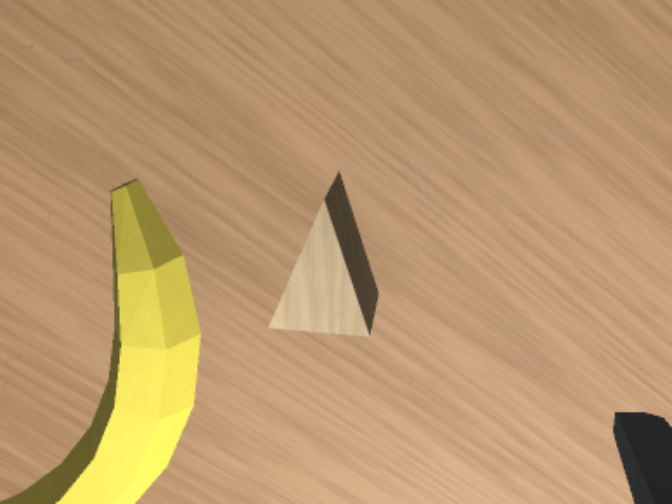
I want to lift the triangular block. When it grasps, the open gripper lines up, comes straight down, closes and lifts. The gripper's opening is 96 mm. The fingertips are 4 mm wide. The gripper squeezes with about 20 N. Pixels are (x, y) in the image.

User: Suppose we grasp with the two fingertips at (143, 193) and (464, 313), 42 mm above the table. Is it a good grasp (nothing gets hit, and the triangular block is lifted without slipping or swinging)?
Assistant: No.
